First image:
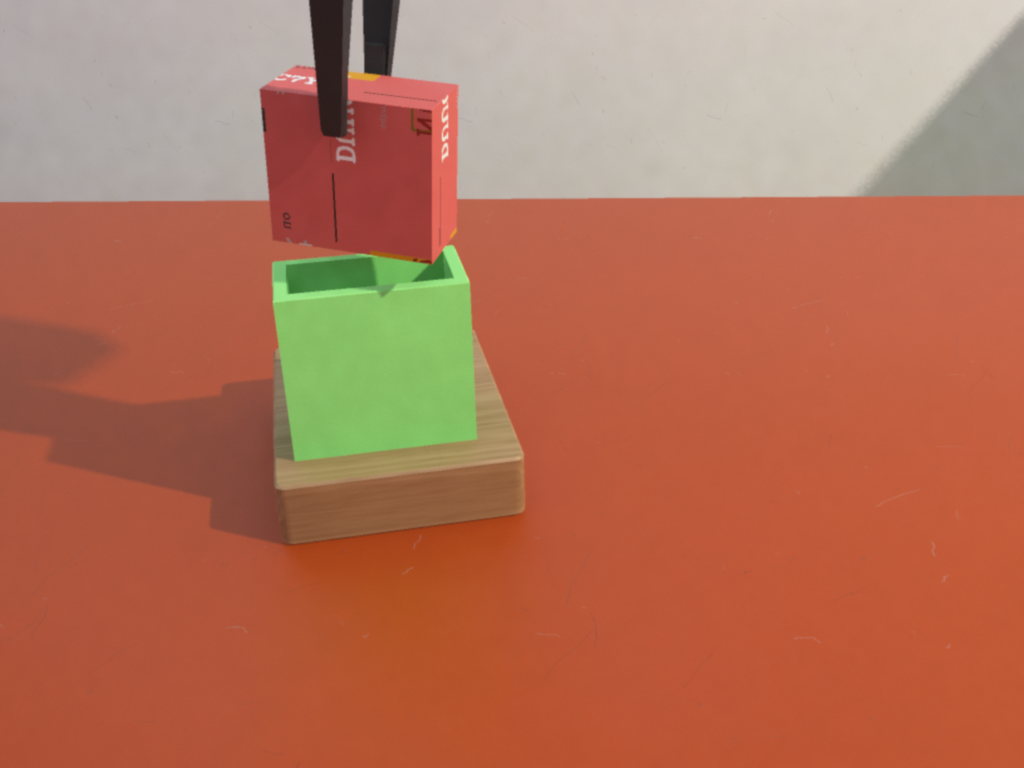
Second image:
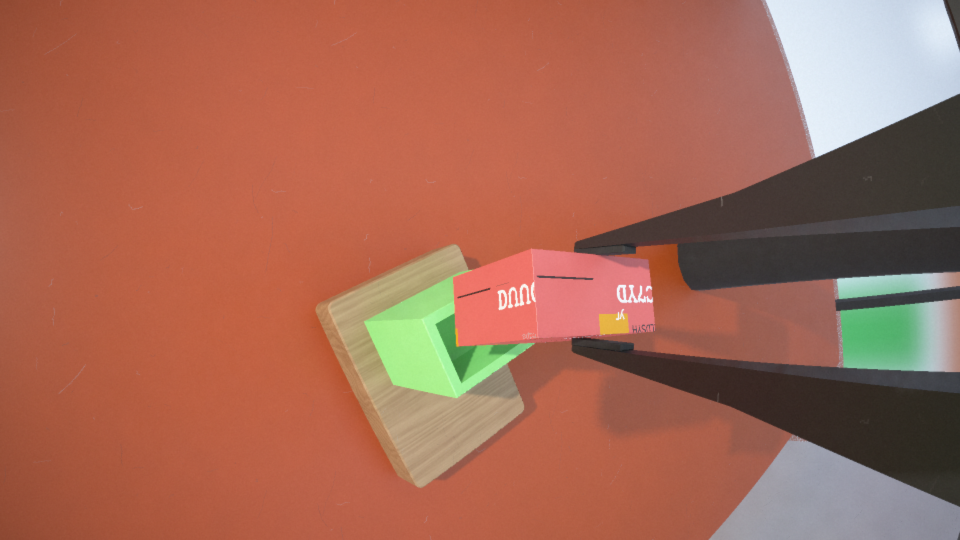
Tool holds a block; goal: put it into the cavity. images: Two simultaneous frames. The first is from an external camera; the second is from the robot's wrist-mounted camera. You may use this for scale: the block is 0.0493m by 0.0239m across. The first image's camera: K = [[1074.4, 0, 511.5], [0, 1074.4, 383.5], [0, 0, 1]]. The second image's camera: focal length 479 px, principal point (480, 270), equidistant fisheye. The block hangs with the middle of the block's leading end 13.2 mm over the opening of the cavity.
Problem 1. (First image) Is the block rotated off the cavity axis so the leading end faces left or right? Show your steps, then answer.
Leading end at (366, 236)
30 mm back along its center line: (362, 139)
If it were straight, that would be at (356, 136)
The difference has a component of 5.3 px right
At about 3.53 px/mm, that's 5.3 / 3.53 = 1.5 mm
Its tail end leans asin(1.5 / 30) = 3° that way, so its leading end points left
So: Left
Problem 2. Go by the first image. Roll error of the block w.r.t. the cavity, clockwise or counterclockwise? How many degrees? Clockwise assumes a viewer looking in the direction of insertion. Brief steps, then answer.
Across its leading end, its midline runs from (289, 224) to (444, 247)
Matched to the cavity, that would run from (282, 239) to (447, 232)
So it's rolled about 26° clockwise
So: 26° clockwise
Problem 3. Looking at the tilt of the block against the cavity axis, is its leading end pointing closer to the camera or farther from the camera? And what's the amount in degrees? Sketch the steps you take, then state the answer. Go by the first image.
Leading end at (366, 236)
30 mm back along its center line: (362, 139)
If it were straight, that would be at (356, 136)
The difference has a component of 2.5 px closer to the camera
At about 0.9 px/mm, that's 2.5 / 0.9 = 2.8 mm
Its tail end leans asin(2.8 / 30) = 5° that way, so its leading end points farther from the camera
So: 5° farther
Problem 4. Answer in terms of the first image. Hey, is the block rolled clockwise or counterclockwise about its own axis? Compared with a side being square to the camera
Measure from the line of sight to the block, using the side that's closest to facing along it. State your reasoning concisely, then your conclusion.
Across its leading end, its midline runs from (289, 224) to (444, 247)
Square to the camera, that would run from (282, 237) to (448, 234)
So it's rolled about 22° clockwise
So: Clockwise
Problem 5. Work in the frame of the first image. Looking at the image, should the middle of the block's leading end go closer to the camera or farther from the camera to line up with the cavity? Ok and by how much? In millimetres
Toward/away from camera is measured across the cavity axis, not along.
4.9 mm farther
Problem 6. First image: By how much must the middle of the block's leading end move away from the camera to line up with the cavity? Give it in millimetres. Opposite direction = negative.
+4.9
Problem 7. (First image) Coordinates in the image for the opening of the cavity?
(368, 271)
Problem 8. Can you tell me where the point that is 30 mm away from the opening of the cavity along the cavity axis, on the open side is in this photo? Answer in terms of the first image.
(359, 176)
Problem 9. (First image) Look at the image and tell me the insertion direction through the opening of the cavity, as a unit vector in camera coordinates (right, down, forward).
[0.02, 0.89, 0.46]
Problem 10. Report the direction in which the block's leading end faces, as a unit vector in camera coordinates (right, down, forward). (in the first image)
[-0.04, 0.84, 0.54]
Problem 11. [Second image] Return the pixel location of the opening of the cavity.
(496, 324)
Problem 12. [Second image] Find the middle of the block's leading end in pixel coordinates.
(513, 311)
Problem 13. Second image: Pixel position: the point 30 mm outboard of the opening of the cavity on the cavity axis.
(549, 321)
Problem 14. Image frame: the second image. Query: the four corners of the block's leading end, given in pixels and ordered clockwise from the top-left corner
(452, 277), (561, 281), (566, 341), (456, 346)
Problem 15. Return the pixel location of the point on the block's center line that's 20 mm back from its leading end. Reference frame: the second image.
(547, 304)
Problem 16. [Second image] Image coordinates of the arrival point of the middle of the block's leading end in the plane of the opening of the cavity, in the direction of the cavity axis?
(491, 313)
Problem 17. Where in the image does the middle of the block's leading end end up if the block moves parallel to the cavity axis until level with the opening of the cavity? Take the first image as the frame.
(369, 277)
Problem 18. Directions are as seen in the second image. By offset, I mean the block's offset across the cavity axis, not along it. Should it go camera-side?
No.
